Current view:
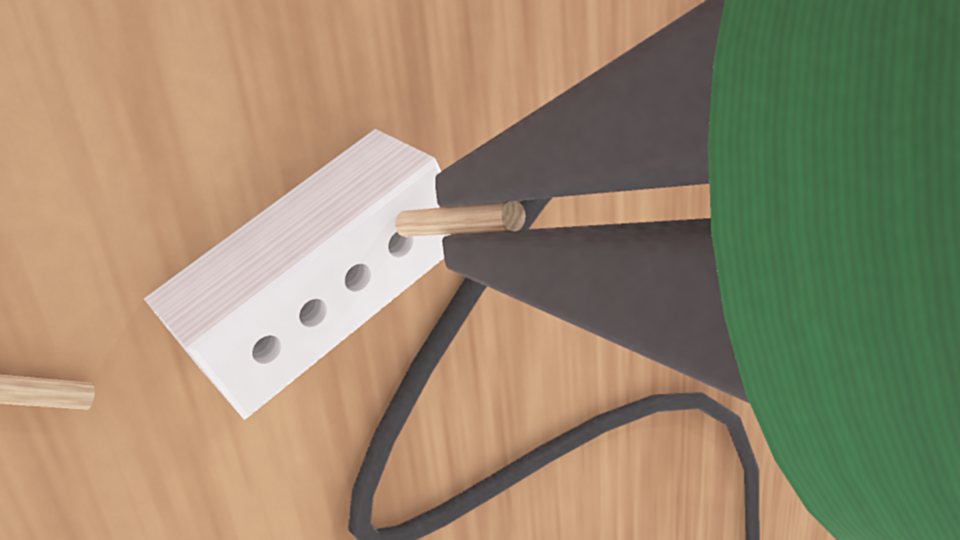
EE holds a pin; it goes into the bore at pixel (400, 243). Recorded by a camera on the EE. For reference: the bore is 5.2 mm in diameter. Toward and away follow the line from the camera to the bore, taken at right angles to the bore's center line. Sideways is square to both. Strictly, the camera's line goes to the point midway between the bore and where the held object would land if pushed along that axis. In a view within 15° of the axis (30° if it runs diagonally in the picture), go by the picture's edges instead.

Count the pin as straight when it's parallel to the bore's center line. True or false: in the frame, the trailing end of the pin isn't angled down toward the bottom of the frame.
True

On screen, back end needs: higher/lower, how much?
Lower, 18°

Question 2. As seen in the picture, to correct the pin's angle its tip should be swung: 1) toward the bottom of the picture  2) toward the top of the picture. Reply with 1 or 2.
2

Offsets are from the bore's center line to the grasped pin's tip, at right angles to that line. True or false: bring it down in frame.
True

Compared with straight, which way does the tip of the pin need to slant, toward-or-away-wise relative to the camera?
Toward the camera

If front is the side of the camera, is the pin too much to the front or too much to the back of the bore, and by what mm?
Too much to the front, 3 mm.
